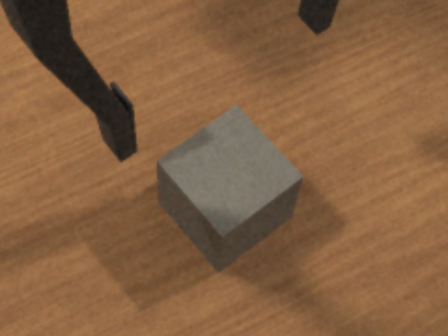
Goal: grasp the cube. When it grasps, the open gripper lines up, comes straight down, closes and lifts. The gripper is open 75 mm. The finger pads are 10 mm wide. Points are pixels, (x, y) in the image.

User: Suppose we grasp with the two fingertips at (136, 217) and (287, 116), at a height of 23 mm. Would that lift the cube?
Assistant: Yes
